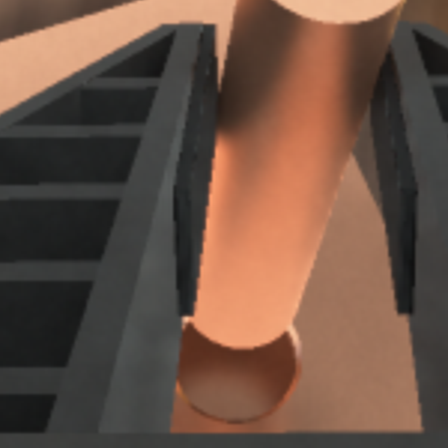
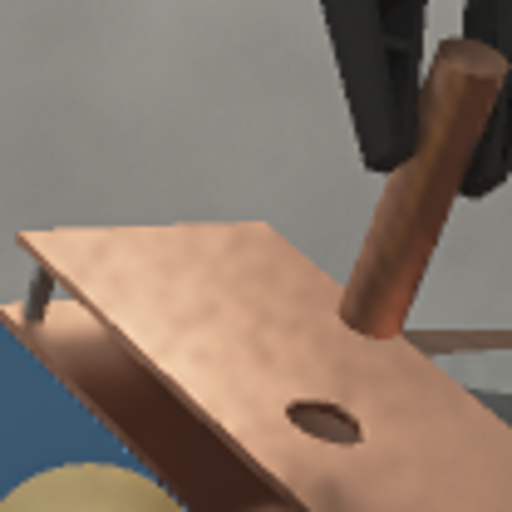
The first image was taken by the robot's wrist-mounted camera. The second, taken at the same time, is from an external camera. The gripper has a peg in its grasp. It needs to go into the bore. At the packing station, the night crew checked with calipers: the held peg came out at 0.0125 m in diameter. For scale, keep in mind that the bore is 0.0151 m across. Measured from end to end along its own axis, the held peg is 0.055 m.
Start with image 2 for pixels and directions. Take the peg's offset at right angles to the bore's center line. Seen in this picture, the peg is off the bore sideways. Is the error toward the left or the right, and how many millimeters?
Toward the right, 0.7 mm

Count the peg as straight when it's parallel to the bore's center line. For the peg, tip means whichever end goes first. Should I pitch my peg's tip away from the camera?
No.

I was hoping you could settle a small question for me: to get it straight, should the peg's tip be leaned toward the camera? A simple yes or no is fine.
Yes
